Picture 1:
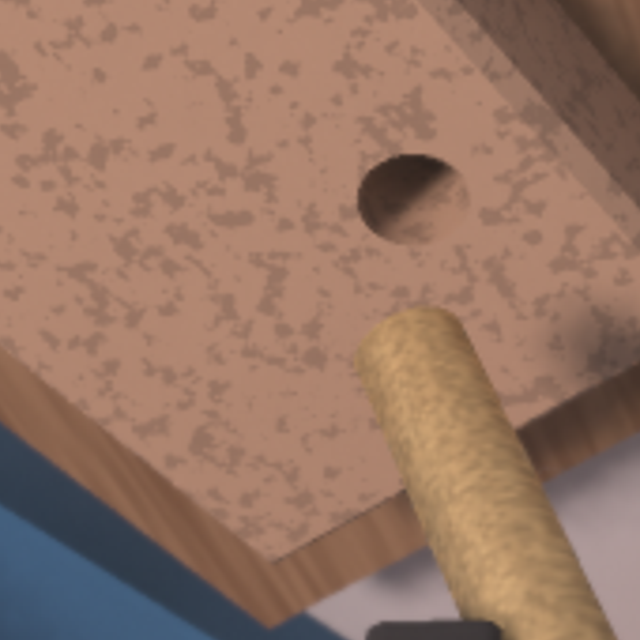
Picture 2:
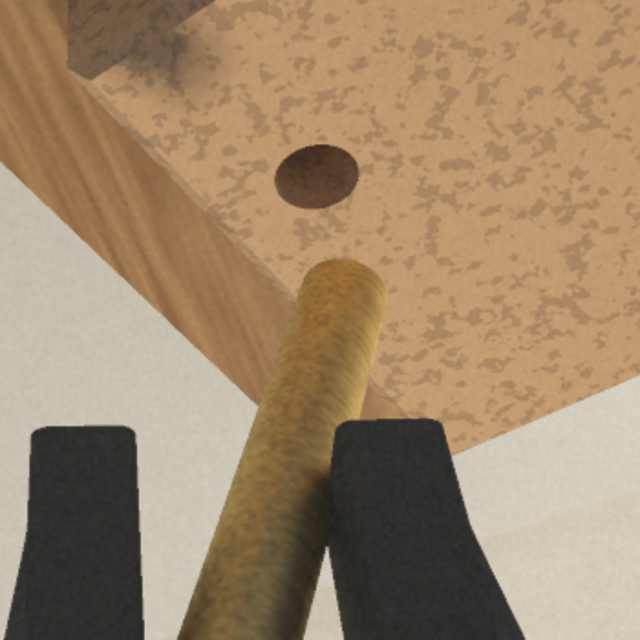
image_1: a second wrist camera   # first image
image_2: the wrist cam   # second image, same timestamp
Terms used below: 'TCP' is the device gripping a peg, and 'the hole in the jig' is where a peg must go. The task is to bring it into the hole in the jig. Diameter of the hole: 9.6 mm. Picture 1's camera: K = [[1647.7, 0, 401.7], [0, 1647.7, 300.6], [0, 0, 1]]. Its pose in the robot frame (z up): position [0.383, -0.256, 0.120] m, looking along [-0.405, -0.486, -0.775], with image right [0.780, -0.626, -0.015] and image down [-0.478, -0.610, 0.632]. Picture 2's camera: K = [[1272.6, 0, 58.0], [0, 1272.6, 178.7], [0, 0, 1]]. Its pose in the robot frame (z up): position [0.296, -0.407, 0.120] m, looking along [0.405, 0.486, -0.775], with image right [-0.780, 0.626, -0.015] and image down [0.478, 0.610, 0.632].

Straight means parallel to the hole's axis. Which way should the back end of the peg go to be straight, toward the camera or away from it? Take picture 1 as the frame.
Toward the camera, by 7°.
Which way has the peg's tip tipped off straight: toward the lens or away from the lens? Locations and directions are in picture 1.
Toward the lens, by 7°.
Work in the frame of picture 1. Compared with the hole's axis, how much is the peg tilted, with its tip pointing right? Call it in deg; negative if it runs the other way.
-20
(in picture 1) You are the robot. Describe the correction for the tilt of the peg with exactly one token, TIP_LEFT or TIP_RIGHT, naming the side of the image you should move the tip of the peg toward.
TIP_RIGHT
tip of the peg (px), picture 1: (409, 348)
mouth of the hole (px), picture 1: (413, 200)
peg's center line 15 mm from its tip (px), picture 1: (479, 501)
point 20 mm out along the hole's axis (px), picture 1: (411, 357)
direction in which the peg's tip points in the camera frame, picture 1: [-0.32, -0.69, 0.65]
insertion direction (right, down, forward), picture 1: [0.01, -0.63, 0.77]
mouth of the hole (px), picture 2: (316, 177)
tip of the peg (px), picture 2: (344, 294)
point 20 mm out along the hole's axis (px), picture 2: (344, 302)
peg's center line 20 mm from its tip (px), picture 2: (306, 420)
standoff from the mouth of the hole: 18.9 mm
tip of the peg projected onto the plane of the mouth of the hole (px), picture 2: (317, 177)
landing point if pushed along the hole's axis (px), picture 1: (412, 201)
